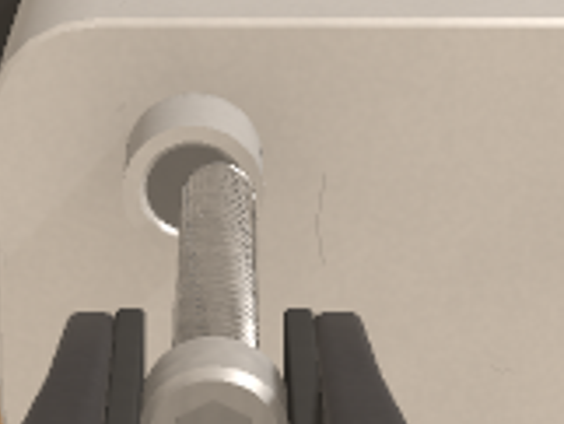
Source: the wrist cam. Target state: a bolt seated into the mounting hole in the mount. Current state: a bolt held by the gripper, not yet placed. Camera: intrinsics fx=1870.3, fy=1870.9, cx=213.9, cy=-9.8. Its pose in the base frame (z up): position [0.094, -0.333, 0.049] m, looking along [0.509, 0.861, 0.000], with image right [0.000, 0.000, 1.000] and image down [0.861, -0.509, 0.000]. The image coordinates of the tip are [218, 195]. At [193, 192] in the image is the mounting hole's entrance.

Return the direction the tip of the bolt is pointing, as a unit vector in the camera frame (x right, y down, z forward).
[0.01, -0.33, 0.94]
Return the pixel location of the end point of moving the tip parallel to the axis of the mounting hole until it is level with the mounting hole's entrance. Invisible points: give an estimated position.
[218, 194]
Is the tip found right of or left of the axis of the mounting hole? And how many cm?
0.2 cm right
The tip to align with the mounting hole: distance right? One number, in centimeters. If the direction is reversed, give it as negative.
-0.2
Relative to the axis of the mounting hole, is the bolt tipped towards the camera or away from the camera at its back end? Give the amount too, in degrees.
1.7 degrees away
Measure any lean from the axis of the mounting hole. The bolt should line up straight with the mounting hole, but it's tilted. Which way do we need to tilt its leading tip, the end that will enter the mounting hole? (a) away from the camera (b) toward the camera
a
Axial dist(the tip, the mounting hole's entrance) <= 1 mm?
Yes
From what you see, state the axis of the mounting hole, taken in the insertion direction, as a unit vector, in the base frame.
[0.23, 0.97, 0.00]
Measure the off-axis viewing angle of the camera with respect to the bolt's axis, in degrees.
25.5
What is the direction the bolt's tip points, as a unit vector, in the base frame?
[0.20, 0.98, 0.01]
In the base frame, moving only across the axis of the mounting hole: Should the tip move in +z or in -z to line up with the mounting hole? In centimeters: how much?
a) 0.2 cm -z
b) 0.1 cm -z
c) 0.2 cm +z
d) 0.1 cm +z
a
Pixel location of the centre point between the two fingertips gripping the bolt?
[214, 339]
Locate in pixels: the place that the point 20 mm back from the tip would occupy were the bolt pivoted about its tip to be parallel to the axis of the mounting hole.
[219, 312]
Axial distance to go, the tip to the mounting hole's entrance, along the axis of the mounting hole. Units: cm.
0.0 cm
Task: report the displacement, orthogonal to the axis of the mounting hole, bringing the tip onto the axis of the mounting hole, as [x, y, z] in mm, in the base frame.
[-0.2, 0.0, -2.0]
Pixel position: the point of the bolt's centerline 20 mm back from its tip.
[216, 320]
